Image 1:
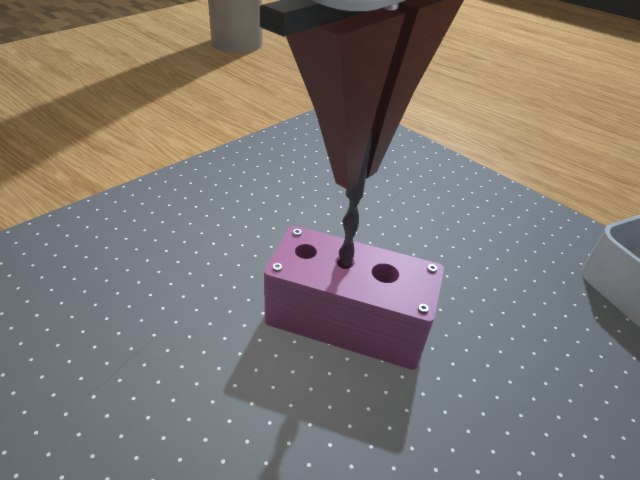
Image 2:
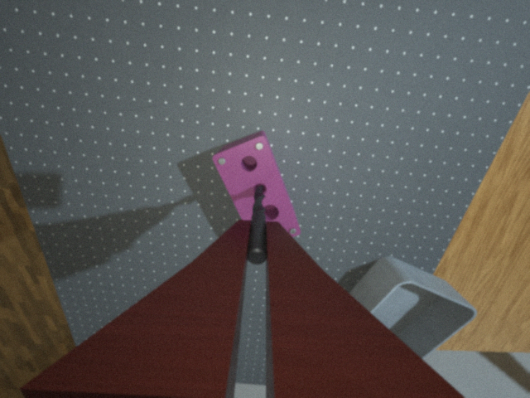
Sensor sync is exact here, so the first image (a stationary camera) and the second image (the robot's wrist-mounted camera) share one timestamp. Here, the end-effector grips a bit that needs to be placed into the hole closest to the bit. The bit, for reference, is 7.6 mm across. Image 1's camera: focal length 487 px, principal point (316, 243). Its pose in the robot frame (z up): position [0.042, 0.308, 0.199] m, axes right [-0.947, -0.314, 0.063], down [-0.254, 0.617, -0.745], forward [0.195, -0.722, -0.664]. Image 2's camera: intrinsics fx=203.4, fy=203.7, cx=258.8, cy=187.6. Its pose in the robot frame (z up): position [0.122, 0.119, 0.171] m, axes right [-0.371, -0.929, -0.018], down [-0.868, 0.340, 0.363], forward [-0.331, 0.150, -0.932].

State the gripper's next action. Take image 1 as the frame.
It's lined up and straight, so slide it straight in.
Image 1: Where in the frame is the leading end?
(345, 261)
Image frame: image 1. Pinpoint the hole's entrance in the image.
(344, 262)
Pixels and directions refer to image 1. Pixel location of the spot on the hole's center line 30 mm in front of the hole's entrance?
(351, 213)
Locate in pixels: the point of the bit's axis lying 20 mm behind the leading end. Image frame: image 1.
(349, 230)
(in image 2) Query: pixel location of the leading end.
(260, 189)
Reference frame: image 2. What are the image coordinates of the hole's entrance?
(260, 189)
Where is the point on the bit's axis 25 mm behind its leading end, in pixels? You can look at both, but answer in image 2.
(259, 205)
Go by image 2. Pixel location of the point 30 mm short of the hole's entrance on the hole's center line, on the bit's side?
(259, 208)
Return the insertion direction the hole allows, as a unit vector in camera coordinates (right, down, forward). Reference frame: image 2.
[0.02, -0.36, 0.93]
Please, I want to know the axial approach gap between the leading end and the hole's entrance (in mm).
0.2
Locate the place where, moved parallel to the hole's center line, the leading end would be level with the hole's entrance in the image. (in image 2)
(260, 189)
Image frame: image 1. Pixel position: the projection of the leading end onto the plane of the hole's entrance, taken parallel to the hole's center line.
(345, 262)
